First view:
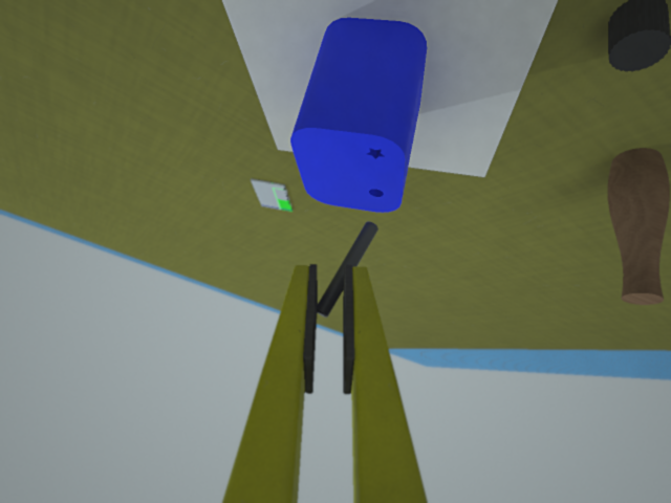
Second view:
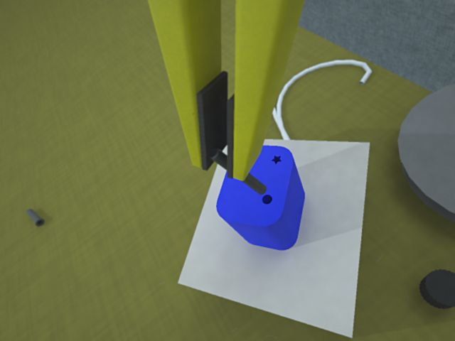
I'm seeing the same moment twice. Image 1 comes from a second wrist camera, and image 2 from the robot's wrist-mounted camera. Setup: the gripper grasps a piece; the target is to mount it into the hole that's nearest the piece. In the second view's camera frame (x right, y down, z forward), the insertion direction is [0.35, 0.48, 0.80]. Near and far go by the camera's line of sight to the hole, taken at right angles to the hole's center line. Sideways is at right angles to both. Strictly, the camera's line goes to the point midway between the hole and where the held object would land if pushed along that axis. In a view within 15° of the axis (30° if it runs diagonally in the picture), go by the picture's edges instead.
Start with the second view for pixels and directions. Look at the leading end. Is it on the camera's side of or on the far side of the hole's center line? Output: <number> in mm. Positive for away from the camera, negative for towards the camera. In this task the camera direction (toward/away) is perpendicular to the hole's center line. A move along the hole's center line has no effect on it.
-1.1

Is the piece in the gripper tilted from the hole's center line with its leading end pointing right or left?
right

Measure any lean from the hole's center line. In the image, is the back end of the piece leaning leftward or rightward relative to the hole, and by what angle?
Leftward, 14.2°

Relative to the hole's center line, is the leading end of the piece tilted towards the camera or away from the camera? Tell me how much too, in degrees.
10.1 degrees towards
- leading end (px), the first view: [372, 225]
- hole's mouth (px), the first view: [376, 193]
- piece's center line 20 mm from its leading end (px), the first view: [340, 279]
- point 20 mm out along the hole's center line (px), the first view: [363, 250]
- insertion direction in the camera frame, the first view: [0.22, -0.91, 0.36]
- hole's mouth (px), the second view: [267, 199]
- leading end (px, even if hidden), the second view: [262, 190]
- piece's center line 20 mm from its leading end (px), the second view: [233, 168]
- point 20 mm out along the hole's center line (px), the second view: [254, 179]
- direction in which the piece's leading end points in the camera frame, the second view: [0.61, 0.45, 0.65]
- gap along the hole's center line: 11.0 mm
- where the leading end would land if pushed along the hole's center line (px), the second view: [268, 200]
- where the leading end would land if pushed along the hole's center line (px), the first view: [379, 194]

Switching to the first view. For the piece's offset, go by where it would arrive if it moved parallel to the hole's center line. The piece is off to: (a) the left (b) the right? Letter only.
b

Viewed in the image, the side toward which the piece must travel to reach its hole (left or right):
Left
